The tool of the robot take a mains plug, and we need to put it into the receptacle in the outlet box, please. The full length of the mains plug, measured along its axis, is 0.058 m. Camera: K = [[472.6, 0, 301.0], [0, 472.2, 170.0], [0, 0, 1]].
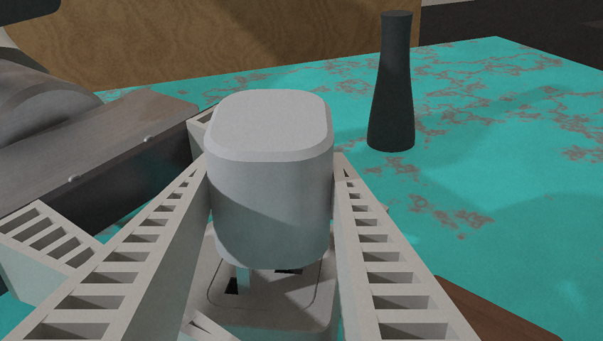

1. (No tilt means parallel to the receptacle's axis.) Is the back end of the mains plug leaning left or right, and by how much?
Right, 2.7°
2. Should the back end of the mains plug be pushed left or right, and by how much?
Left, 2.7°
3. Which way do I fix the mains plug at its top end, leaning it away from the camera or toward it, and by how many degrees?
Away from the camera, 2.8°
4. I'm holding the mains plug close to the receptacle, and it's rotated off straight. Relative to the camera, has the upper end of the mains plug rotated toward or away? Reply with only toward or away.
toward
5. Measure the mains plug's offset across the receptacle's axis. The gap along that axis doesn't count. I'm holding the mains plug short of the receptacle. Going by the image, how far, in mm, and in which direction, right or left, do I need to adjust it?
2.3 mm, left
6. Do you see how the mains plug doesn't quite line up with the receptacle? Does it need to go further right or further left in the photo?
It needs to go further left.
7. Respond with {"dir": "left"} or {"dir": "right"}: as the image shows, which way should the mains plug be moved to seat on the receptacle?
{"dir": "left"}
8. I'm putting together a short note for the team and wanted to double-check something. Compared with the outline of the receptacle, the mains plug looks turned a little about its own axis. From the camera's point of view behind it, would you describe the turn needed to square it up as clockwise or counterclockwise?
Clockwise
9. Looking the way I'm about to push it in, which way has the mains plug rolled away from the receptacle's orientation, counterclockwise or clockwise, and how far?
Counterclockwise, 8.8°.
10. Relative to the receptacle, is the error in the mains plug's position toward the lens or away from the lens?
Toward the lens
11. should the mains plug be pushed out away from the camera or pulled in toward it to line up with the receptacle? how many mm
pushed out away from the camera, 4.4 mm
